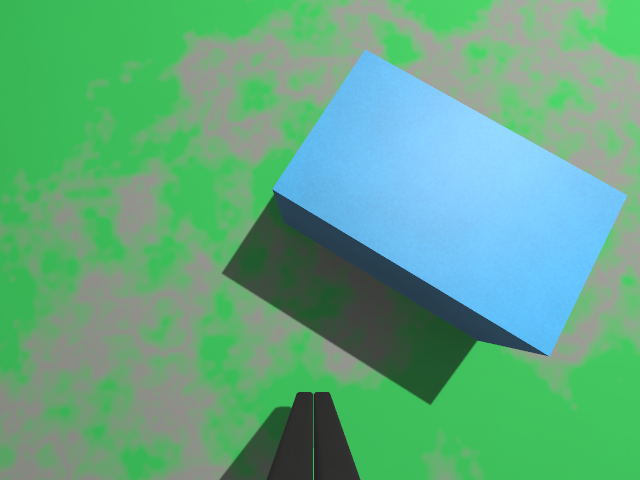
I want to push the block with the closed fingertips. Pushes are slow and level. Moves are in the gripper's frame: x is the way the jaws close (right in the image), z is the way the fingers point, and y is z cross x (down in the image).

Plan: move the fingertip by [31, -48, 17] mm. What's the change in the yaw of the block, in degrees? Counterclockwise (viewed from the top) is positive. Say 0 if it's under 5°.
0
